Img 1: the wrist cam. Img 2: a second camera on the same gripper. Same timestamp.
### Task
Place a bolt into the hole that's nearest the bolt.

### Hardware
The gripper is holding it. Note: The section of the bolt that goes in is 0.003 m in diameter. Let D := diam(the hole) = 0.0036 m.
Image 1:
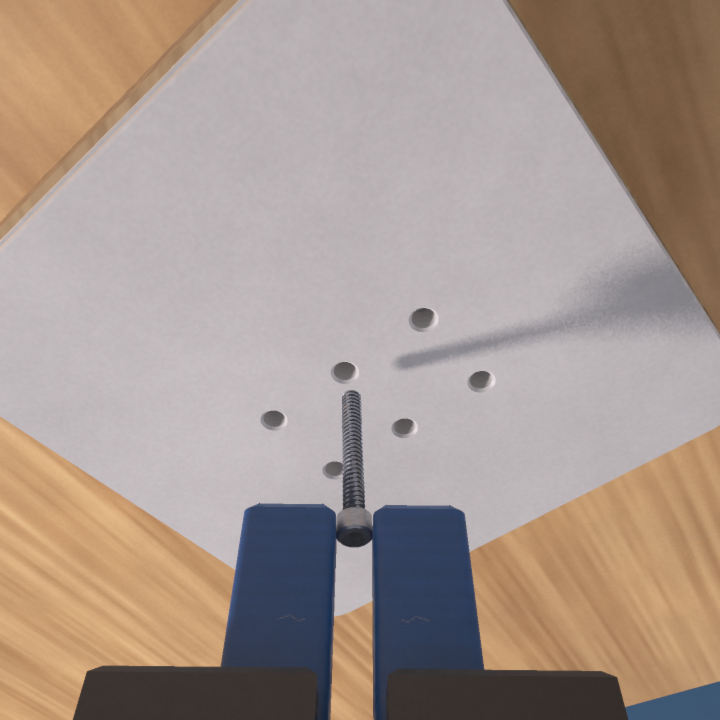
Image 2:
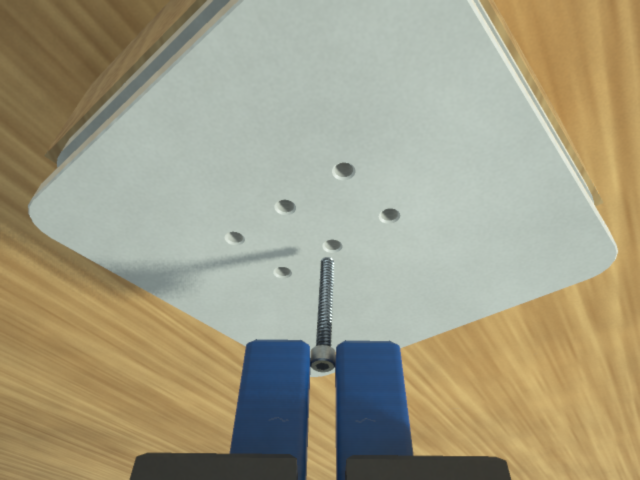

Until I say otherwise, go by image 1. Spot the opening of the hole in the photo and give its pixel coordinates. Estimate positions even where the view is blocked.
[344, 372]
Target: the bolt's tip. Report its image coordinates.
[351, 396]
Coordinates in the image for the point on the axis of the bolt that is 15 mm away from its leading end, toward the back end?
[353, 471]
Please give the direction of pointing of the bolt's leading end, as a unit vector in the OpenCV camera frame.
[-0.02, -0.64, 0.77]
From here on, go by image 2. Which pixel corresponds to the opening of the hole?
[332, 246]
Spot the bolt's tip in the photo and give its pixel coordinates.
[327, 261]
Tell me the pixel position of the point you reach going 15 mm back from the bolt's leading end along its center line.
[324, 317]
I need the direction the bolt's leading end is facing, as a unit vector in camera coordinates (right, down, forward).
[0.04, -0.70, 0.71]
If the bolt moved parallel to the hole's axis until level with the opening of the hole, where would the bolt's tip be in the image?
[328, 244]
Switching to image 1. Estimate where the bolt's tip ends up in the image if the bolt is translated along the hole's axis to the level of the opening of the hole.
[351, 376]
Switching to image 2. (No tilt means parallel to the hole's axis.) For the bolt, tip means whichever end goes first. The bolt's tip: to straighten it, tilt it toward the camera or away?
Toward, by 3.2°.
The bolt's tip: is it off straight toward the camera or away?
Away, by 3.2°.
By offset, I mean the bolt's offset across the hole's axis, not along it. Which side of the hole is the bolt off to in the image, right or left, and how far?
Left, 1.0 mm
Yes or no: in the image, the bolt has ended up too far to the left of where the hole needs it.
Yes
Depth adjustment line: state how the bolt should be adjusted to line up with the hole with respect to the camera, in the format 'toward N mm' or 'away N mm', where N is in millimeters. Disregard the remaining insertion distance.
away 0.7 mm
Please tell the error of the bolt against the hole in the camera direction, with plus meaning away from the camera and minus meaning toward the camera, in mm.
-0.7 mm
